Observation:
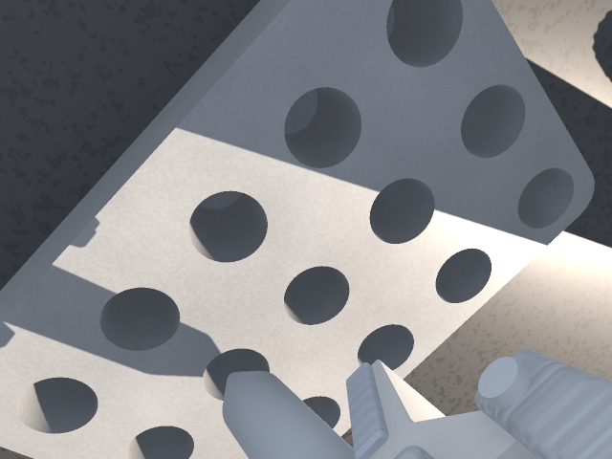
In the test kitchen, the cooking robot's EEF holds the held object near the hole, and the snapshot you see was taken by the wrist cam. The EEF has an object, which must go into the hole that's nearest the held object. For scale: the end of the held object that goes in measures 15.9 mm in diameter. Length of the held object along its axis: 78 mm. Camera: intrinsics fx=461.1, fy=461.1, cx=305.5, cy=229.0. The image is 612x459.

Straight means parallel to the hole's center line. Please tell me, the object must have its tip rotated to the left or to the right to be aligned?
To the right.

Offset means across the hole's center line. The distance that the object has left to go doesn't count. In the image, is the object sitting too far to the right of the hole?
No

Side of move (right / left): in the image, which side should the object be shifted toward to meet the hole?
Right

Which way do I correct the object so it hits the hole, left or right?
right

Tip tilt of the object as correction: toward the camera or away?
As correction, the tip should be tilted 14.8° toward the camera.

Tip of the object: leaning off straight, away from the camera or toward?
Away

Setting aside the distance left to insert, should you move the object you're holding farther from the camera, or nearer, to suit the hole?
Farther
